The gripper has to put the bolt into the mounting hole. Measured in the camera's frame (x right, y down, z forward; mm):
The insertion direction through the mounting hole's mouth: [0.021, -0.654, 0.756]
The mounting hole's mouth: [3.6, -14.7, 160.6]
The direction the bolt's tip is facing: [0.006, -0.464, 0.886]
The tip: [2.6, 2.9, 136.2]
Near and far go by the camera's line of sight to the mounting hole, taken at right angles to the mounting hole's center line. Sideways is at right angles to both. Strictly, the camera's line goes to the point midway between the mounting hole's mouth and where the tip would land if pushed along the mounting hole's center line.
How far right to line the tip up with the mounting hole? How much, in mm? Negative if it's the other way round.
0.3

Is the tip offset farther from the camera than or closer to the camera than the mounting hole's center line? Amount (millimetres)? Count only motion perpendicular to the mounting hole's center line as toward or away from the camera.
2.7 mm closer

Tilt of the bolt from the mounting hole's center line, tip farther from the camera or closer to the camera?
farther

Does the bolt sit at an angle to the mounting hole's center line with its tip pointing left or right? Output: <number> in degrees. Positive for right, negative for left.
-0.9
